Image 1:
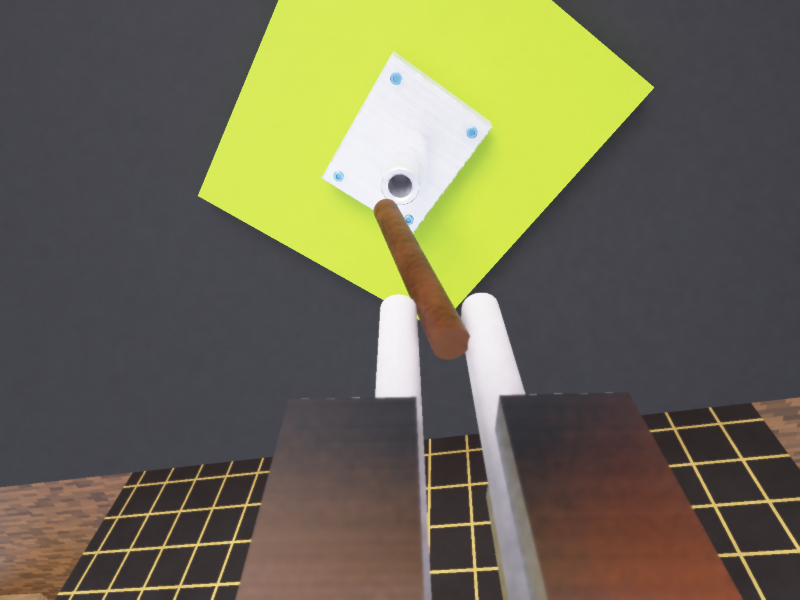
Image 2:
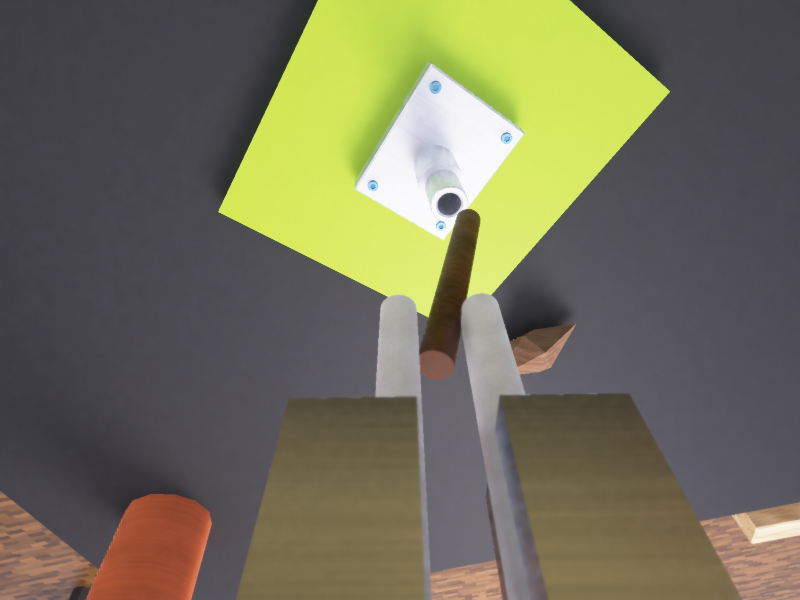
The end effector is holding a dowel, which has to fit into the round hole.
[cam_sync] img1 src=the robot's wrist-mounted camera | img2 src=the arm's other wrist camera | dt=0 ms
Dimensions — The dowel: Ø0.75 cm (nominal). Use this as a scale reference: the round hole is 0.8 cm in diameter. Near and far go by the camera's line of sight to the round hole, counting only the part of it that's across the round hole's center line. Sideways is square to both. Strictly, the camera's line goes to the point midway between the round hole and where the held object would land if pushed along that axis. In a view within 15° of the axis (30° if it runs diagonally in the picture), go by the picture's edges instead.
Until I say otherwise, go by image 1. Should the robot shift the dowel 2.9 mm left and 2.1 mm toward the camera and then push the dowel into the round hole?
Not yet. That move goes the wrong way. Swing the dowel's tail end 16° left and 4° away from the camera, pivoting on its leading end. Shift the dowel 2.9 mm right and 2.1 mm toward the camera. Then push it straight in.
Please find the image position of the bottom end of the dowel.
(385, 210)
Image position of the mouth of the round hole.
(400, 187)
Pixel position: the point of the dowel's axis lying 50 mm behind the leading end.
(430, 300)
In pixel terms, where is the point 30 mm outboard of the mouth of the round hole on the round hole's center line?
(392, 228)
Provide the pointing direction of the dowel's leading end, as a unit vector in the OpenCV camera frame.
[-0.21, -0.54, 0.82]
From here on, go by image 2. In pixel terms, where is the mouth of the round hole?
(449, 205)
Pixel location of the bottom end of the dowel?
(468, 220)
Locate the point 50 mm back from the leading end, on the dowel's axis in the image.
(445, 319)
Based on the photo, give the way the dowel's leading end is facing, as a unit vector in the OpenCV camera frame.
[0.21, -0.56, 0.80]
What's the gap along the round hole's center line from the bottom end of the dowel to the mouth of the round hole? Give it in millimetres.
15.3 mm
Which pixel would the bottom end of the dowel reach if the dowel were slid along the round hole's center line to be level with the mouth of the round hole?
(459, 200)
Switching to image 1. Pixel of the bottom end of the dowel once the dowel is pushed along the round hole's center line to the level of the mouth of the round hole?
(390, 191)
